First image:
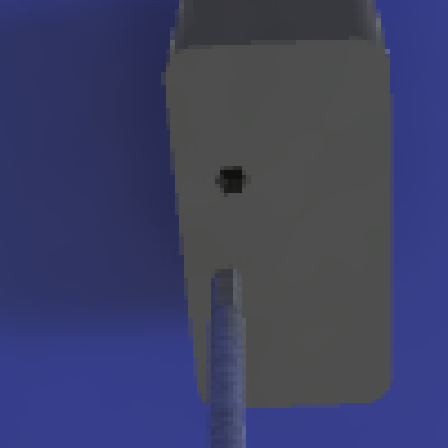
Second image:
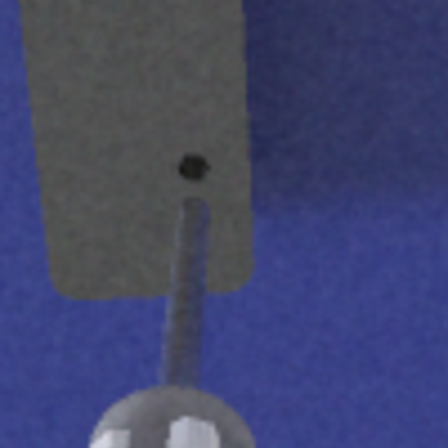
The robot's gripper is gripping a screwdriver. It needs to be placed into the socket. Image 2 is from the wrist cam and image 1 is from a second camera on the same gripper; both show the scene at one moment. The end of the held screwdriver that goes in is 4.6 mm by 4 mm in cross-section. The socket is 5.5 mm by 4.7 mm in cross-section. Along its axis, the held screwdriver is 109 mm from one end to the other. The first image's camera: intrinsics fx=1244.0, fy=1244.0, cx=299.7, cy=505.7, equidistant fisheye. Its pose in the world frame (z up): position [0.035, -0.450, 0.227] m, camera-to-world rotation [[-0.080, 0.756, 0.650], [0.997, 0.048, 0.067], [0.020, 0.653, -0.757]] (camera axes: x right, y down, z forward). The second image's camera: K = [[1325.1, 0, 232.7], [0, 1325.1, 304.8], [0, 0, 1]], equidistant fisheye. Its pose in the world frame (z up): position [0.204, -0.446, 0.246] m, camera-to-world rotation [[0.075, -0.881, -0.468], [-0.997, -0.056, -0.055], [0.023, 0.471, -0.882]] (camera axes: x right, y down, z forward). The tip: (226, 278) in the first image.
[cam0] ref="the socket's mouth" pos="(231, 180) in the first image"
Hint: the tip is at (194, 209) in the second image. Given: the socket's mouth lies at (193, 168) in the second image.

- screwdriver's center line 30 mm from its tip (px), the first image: (226, 406)
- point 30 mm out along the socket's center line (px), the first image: (226, 273)
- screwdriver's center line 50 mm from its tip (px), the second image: (179, 380)
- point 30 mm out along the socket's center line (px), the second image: (192, 248)
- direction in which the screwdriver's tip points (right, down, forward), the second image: [0.01, -0.44, 0.90]
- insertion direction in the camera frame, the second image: [-0.02, -0.47, 0.88]
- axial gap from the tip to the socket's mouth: 25.1 mm
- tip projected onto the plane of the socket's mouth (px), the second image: (194, 146)
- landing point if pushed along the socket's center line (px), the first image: (230, 201)

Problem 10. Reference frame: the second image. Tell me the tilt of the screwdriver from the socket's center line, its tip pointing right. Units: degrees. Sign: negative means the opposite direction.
2

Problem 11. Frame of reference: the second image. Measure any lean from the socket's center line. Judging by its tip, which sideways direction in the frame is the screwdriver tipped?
Right

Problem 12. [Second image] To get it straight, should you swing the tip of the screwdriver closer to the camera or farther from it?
closer

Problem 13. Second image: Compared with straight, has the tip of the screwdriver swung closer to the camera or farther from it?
farther

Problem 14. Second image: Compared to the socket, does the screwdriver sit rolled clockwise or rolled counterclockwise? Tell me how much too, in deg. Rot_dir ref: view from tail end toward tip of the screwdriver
Hard to tell from this view: probably between 31° clockwise and 9° counterclockwise. A closer look or another angle would help.

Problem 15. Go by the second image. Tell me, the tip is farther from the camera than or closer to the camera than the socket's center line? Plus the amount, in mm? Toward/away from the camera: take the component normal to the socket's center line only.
closer, 3.7 mm
